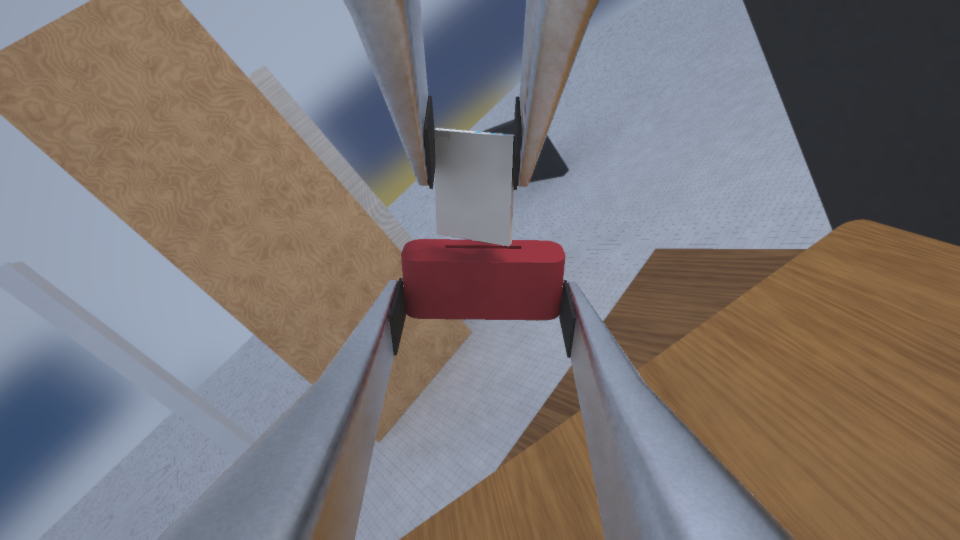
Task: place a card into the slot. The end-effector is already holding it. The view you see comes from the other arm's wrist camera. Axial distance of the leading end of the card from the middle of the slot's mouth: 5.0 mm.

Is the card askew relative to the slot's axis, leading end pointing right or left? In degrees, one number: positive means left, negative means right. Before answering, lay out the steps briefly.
Leading end at (473, 239)
30 mm back along its center line: (473, 139)
If it were straight, that would be at (473, 139)
The difference has a component of 0.0 px left
At about 3.6 px/mm, that's 0.0 / 3.6 = 0.0 mm
Its tail end leans asin(0.0 / 30) = 0° that way
Final answer: 0

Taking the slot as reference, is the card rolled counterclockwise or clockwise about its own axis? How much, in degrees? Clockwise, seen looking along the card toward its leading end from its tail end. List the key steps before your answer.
Across its leading end, its midline runs from (438, 233) to (510, 245)
Matched to the slot, that would run from (434, 238) to (512, 239)
So it's rolled about 22° clockwise
Final answer: Clockwise, 22°

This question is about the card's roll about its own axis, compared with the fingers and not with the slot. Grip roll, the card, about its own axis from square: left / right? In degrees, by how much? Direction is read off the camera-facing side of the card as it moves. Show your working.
Across its leading end, its midline runs from (438, 233) to (510, 245)
Square in the fingers, that would run from (434, 238) to (512, 239)
So it's rolled about 22° left
Final answer: Left, 22°

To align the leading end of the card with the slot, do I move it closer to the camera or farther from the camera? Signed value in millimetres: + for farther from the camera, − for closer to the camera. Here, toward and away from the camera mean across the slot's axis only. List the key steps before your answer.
Leading end at (473, 239), slot at (483, 246)
Gap along the axis ≈ 5.0 mm
Pushed straight in, it lands at (473, 254)
Its miss has a component of 7.6 px closer to the camera
Scale that way ≈ 1.28 px/mm
Offset = 7.6 / 1.28 = 5.9 mm
Final answer: 5.9

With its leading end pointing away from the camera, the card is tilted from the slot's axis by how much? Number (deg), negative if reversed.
0

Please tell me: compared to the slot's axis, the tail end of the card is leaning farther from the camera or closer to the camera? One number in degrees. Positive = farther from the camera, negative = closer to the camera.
0
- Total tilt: 0°
